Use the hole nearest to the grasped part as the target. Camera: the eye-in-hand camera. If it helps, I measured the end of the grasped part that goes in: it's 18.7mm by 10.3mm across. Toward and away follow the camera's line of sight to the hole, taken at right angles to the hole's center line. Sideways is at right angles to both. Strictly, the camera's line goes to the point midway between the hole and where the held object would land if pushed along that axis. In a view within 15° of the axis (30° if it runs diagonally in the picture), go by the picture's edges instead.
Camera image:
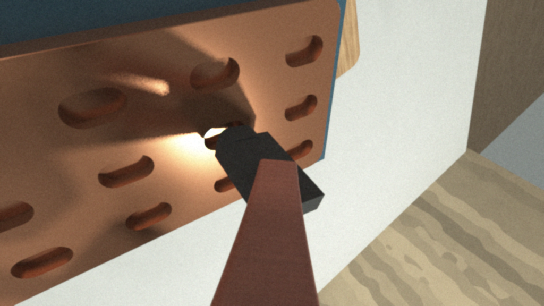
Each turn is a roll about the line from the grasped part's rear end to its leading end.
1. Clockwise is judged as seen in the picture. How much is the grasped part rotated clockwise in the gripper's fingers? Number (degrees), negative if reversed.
15
